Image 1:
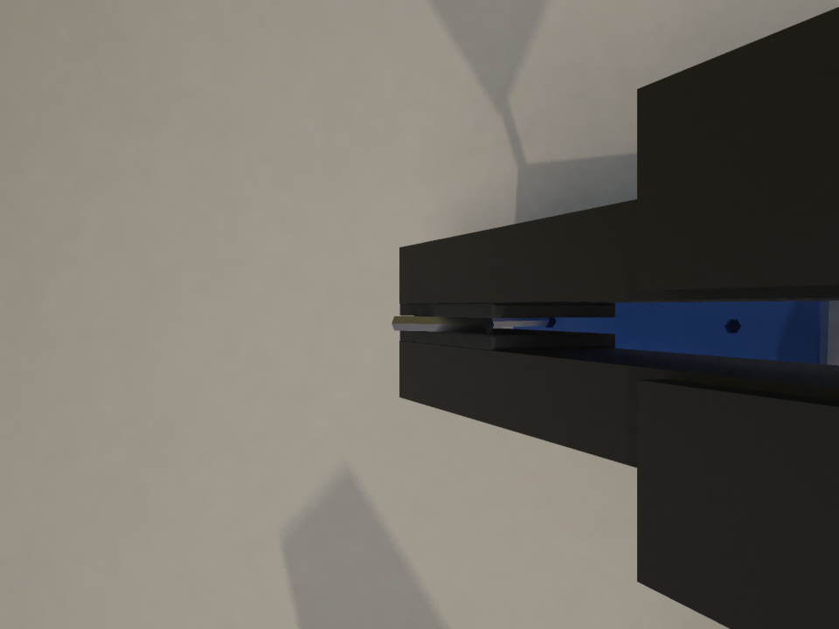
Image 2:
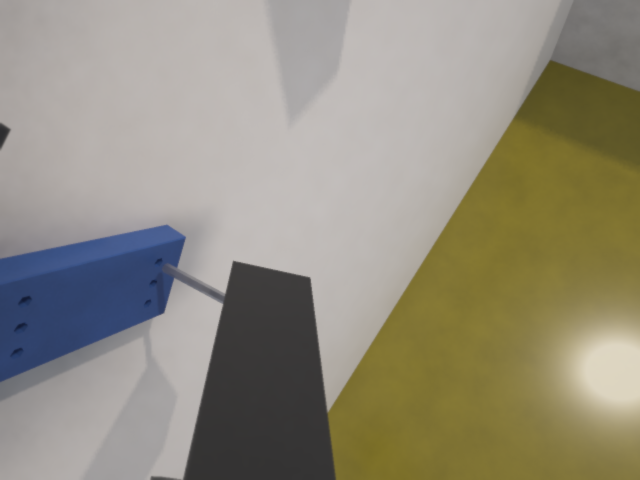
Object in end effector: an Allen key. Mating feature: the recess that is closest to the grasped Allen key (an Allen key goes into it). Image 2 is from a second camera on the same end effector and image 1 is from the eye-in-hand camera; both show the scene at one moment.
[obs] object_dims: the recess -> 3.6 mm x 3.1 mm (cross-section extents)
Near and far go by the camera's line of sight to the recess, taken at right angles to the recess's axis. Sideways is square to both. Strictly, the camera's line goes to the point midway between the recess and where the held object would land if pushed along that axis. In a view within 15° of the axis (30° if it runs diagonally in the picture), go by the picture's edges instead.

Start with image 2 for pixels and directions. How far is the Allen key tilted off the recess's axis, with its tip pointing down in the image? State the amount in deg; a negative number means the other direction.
5
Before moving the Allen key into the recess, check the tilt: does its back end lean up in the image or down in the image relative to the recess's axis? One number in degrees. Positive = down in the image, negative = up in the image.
-5
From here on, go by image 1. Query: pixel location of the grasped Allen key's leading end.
(544, 320)
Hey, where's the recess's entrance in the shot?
(549, 321)
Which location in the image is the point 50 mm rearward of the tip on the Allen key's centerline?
(420, 323)
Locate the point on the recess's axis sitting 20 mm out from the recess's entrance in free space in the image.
(510, 314)
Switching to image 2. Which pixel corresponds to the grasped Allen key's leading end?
(164, 267)
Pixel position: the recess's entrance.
(158, 262)
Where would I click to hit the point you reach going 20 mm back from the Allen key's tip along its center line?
(213, 293)
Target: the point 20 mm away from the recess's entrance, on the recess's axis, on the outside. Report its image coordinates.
(203, 293)
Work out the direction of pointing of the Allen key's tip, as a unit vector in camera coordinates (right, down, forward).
[-0.86, -0.38, 0.34]
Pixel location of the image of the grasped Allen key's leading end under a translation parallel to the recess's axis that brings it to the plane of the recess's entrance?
(158, 262)
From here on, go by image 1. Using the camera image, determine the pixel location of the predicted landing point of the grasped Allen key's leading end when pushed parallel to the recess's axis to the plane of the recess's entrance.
(549, 321)
